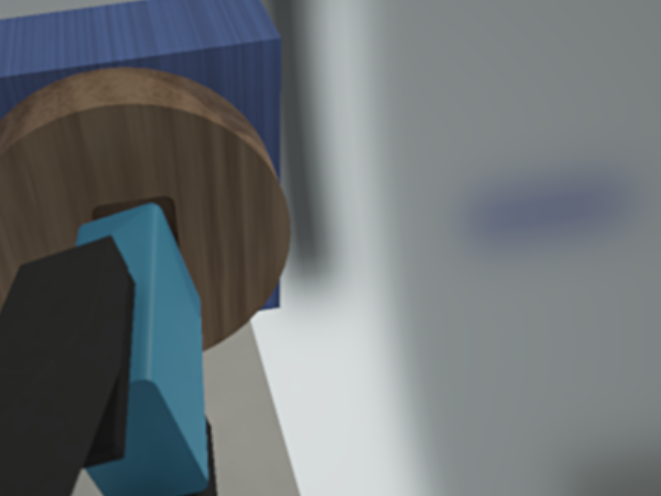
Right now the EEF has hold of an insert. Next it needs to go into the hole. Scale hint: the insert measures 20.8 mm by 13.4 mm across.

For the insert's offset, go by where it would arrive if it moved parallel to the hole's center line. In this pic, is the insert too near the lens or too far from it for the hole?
Too near

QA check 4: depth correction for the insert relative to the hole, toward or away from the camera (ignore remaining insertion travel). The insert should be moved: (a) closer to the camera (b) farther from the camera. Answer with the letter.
b

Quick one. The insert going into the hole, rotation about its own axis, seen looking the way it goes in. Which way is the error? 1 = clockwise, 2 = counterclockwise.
2

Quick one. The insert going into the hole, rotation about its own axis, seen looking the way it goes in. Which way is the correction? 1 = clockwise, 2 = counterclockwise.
1

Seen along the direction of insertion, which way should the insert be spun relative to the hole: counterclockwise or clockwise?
It should be spun clockwise.

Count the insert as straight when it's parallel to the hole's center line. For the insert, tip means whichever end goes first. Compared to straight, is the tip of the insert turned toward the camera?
No

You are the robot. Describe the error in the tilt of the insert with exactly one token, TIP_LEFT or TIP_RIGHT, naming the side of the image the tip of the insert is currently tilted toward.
TIP_RIGHT

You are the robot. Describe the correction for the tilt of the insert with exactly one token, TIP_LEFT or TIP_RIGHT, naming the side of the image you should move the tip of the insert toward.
TIP_LEFT
